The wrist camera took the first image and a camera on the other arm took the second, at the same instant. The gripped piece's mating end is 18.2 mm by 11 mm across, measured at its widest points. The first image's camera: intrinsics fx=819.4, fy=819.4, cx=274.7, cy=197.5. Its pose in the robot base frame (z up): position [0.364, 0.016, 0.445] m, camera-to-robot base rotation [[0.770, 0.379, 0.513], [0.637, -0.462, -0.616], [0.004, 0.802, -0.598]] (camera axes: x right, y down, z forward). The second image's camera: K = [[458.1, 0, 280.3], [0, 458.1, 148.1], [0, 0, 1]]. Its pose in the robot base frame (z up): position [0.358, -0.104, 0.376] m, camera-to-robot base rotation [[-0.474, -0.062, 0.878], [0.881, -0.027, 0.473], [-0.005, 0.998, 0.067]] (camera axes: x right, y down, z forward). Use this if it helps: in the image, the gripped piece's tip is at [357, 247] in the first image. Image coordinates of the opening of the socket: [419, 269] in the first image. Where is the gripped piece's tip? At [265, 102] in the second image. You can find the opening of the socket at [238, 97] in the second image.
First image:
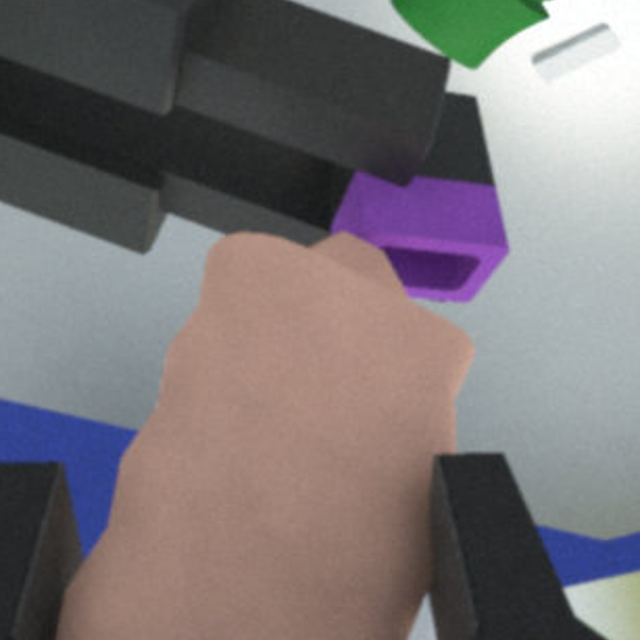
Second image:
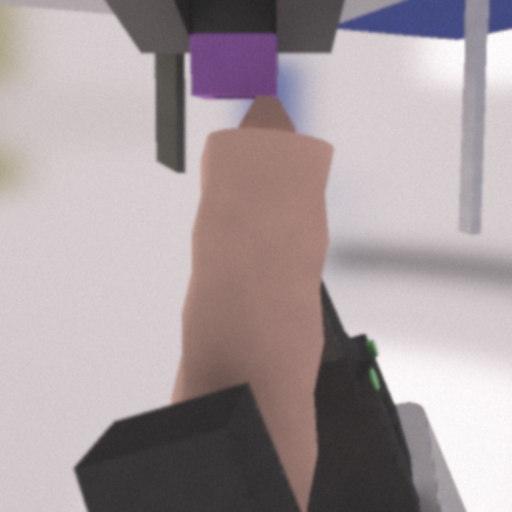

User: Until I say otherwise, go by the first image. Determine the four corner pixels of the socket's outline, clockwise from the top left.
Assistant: [376, 244], [485, 256], [458, 292], [356, 281]

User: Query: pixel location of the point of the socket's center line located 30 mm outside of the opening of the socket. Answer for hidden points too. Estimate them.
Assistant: [441, 439]

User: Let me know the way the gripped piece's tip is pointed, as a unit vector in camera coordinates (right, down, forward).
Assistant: [0.30, -0.78, 0.56]

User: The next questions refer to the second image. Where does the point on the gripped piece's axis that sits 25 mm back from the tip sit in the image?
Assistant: [254, 220]

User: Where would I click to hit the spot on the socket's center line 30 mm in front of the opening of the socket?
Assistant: [239, 220]

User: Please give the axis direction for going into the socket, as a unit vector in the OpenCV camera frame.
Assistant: [0.00, -1.00, -0.07]

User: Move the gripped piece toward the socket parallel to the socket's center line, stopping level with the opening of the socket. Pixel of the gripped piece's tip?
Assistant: [265, 95]

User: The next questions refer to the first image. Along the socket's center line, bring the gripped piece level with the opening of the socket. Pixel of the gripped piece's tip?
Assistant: [356, 239]

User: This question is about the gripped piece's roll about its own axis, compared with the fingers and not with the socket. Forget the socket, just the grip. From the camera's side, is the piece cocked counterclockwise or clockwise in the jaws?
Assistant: clockwise

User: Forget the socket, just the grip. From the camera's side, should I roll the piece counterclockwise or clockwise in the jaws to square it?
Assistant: counterclockwise

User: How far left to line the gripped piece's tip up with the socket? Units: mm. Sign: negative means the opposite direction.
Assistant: -9.8

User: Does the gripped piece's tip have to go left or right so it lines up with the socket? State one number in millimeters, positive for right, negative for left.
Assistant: 9.8

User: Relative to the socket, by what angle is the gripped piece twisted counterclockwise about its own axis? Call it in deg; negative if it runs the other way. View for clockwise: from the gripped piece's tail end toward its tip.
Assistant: -11

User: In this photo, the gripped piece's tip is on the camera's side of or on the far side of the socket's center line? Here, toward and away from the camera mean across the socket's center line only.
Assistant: camera's side

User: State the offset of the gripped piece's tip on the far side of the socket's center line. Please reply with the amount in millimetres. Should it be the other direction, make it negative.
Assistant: -11.1

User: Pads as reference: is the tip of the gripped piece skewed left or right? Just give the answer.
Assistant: right

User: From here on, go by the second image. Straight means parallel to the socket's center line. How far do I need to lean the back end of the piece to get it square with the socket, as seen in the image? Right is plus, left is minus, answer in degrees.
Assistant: 6°

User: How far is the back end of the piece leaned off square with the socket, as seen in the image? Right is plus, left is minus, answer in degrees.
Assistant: -6°
